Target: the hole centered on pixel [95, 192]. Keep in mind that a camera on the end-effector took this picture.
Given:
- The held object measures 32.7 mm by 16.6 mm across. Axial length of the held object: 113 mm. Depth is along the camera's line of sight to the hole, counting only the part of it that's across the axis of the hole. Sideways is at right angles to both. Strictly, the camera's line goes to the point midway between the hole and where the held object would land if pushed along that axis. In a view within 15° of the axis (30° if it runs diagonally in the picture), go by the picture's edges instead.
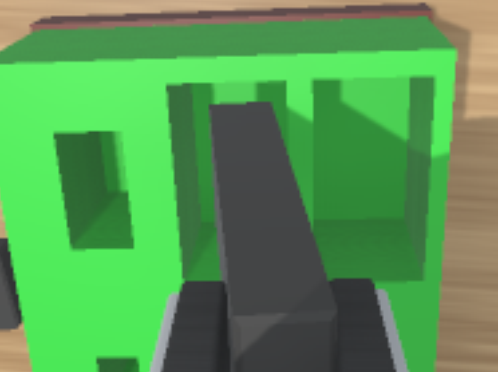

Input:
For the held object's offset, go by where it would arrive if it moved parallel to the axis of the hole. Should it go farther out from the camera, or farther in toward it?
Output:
Farther out from the camera, 28.7 mm.

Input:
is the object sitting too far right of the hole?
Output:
yes

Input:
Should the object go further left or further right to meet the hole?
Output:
left

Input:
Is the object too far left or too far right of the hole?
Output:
right

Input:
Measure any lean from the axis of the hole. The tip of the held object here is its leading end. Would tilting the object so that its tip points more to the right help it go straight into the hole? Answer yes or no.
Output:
yes
